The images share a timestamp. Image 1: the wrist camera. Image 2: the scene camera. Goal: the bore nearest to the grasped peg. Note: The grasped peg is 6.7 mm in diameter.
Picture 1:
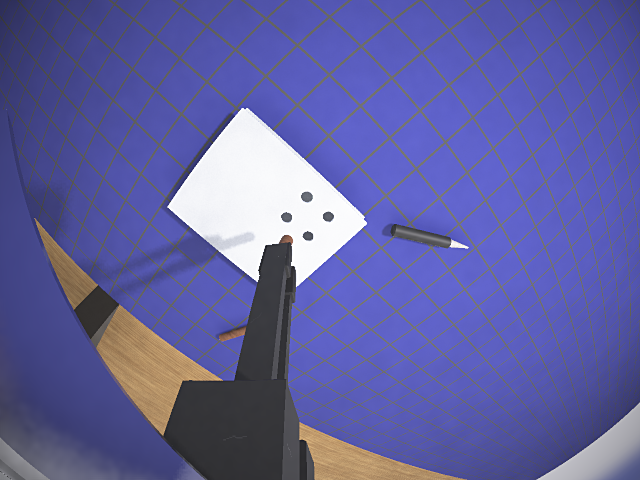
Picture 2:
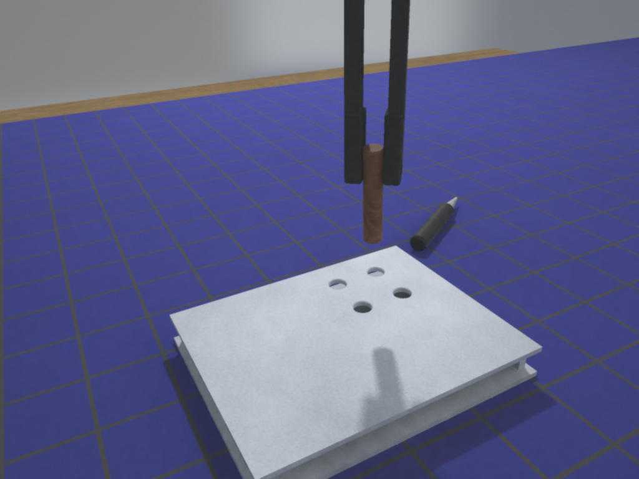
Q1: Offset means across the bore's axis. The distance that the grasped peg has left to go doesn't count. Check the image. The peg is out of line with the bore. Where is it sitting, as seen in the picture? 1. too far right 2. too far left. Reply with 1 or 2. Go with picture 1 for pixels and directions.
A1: 1
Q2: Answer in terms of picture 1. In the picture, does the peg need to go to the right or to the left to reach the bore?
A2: It needs to go to the left.
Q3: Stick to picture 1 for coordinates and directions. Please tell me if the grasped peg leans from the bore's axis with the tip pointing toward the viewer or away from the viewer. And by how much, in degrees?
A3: Toward, 2 deg
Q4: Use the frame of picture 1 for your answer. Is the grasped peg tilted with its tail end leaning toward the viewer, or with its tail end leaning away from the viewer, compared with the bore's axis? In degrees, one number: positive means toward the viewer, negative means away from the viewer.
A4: -2
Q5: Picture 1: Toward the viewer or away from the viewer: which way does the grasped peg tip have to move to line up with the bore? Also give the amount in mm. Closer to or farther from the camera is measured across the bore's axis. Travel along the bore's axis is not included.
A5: Toward, 1.5 mm
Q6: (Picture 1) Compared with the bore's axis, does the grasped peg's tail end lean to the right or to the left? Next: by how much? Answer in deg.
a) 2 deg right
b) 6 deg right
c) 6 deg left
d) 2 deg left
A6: c
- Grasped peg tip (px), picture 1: (287, 240)
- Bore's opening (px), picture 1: (286, 217)
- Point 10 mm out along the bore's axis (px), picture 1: (284, 223)
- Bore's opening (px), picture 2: (362, 306)
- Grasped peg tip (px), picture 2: (372, 239)
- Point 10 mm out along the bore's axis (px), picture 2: (362, 284)
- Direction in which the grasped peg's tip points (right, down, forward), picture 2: [0.05, 0.82, 0.56]
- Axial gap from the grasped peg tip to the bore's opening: 27.0 mm
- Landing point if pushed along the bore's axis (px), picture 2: (371, 302)
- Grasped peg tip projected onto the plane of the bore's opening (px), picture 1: (291, 221)
